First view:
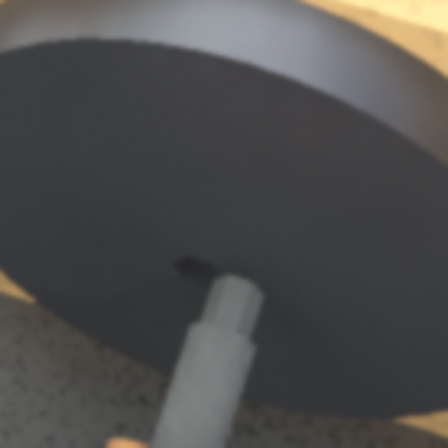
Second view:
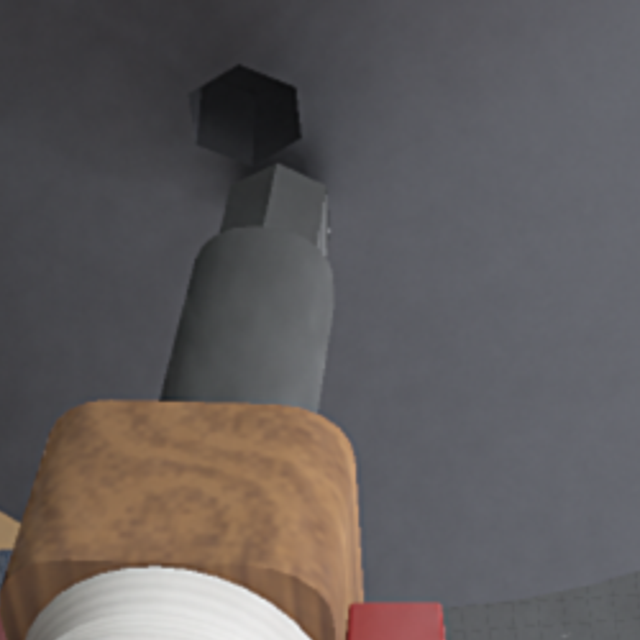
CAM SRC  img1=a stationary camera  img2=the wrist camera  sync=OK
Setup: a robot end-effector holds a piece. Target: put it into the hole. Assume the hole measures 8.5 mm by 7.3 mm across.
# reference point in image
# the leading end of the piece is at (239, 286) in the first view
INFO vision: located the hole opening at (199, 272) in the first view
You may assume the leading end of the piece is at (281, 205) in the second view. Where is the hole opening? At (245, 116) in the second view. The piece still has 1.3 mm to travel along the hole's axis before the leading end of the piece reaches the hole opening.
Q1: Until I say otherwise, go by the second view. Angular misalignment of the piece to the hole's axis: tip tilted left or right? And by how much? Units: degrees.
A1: 6 degrees right
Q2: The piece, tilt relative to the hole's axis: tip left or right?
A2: Right
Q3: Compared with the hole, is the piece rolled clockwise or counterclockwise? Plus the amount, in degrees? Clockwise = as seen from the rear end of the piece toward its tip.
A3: 2 degrees clockwise
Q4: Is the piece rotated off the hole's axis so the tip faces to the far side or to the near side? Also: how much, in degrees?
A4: 1 degree to the near side
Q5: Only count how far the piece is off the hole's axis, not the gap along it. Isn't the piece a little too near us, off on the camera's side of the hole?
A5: No
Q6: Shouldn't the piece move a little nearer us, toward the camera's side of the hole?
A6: Yes
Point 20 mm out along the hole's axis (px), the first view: (158, 383)
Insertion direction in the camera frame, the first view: [0.33, -0.70, 0.64]
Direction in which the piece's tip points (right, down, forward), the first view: [0.32, -0.77, 0.55]
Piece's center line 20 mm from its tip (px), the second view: (241, 401)
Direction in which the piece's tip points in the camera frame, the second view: [0.05, -0.63, 0.78]
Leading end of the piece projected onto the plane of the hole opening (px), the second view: (281, 194)
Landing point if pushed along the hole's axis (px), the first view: (241, 279)
